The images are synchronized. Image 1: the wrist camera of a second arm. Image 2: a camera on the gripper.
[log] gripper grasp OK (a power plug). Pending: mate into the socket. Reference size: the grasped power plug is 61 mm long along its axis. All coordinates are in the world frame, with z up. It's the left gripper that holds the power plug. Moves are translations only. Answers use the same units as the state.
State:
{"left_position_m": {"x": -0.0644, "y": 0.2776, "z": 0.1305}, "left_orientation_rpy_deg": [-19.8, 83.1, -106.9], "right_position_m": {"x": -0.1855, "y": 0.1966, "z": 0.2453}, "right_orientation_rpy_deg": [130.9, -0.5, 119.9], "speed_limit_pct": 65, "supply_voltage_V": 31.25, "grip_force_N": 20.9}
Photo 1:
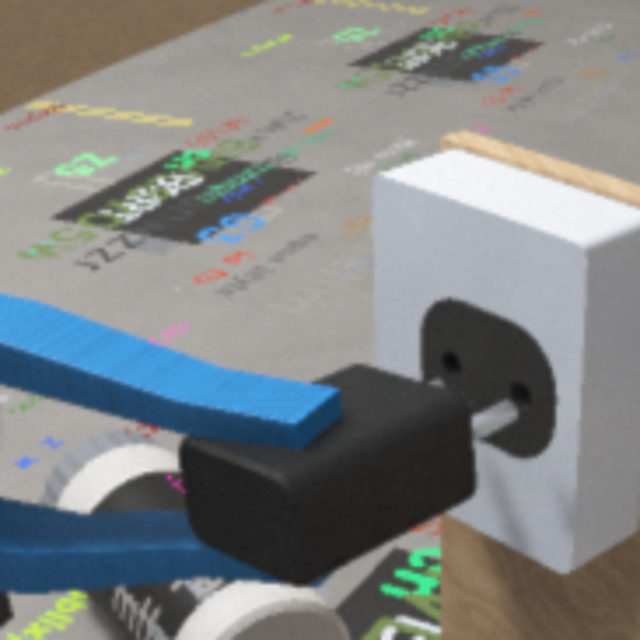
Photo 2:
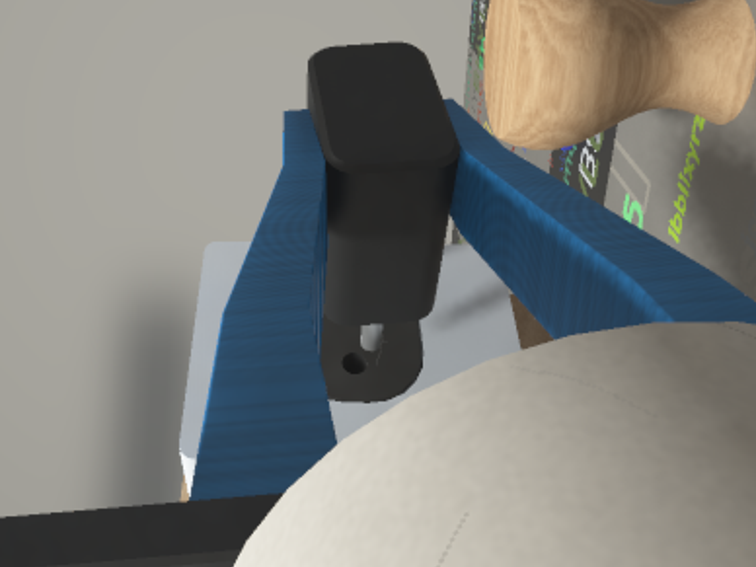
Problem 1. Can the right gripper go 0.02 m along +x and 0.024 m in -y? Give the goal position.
{"x": -0.1655, "y": 0.1726, "z": 0.2453}
